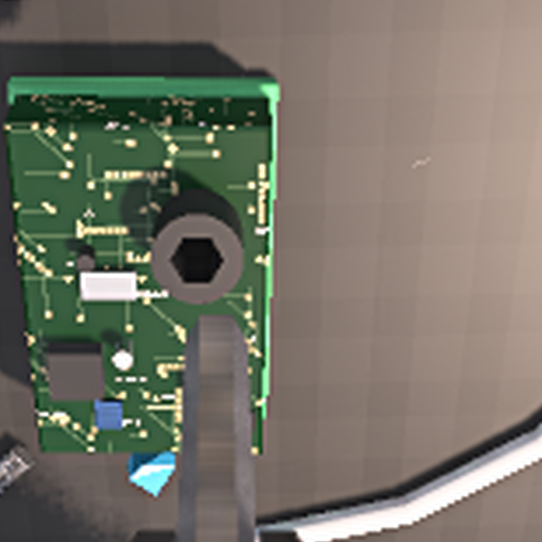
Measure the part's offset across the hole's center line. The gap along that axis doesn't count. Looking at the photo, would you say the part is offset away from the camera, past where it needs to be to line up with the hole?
No
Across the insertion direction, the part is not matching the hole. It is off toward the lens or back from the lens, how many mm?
Toward the lens, 7 mm.
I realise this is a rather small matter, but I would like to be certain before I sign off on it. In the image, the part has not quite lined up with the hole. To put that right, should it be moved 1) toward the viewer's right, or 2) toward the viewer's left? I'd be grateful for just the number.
2
